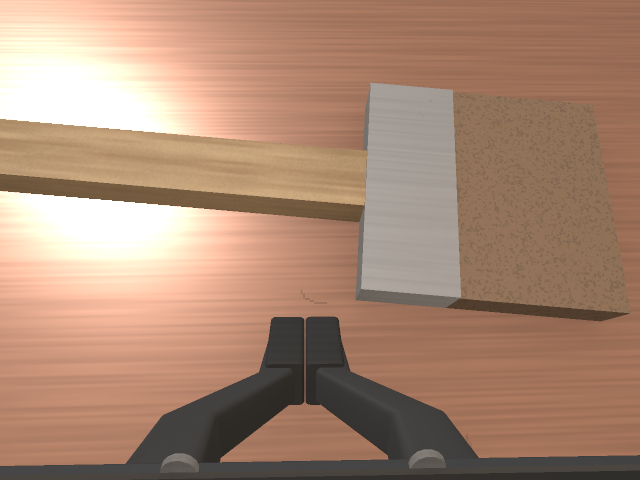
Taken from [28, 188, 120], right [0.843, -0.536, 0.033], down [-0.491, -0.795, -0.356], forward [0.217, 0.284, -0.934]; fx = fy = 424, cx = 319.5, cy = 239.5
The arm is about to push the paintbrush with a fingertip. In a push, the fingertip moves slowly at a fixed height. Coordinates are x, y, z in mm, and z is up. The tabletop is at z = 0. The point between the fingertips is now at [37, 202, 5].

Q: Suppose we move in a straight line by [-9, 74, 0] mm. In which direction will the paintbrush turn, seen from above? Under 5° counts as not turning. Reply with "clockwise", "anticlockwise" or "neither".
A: clockwise
